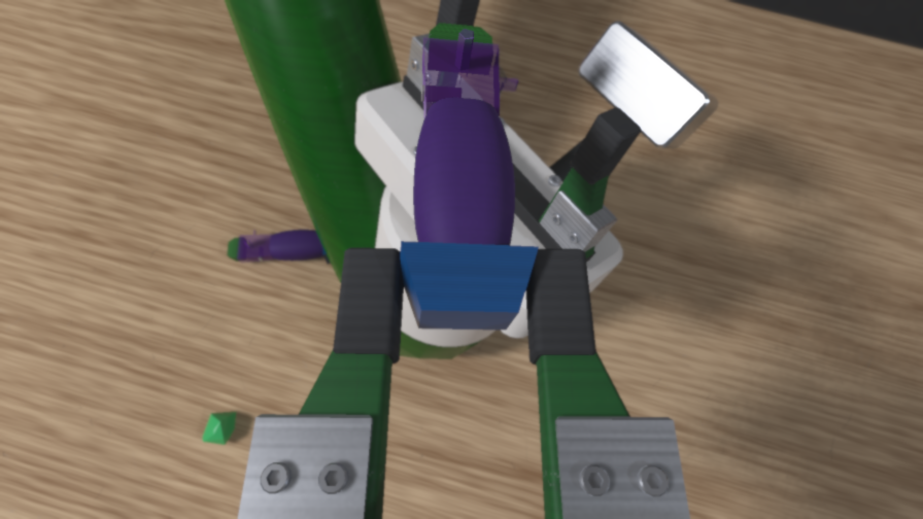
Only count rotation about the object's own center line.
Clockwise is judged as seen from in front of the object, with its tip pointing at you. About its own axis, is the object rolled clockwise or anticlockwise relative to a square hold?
anticlockwise

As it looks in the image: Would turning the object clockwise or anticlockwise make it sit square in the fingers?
anticlockwise

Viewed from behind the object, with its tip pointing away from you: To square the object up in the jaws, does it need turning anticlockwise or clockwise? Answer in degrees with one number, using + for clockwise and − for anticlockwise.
-7

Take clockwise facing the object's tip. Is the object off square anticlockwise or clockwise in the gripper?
anticlockwise
